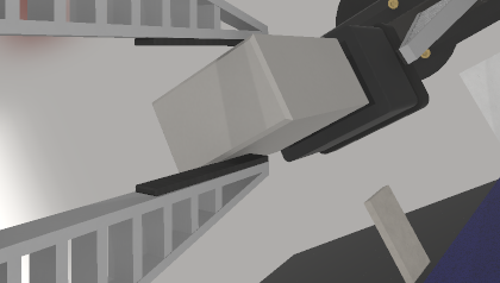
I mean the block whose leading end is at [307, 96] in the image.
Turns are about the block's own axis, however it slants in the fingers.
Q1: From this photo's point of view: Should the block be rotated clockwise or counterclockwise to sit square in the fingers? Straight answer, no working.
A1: Clockwise
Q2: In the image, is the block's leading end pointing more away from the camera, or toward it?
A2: Away
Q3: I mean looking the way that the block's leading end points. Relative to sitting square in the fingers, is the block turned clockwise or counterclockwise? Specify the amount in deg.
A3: Counterclockwise, 29°
